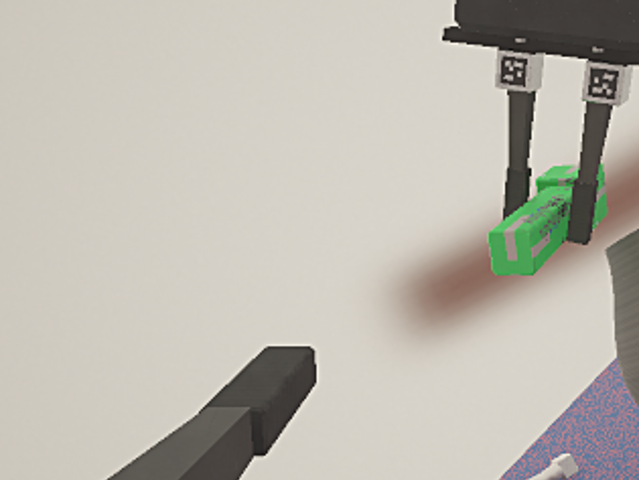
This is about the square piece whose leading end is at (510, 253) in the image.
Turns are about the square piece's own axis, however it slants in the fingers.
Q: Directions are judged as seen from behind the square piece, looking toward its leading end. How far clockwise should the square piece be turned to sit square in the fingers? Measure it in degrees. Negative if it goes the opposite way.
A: -13

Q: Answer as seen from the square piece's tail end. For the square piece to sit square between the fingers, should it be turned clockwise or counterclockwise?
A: Counterclockwise

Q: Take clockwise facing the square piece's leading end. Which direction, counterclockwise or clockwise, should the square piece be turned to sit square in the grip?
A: Clockwise

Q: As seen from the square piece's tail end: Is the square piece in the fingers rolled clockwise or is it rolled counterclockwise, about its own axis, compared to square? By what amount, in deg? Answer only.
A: 13° clockwise
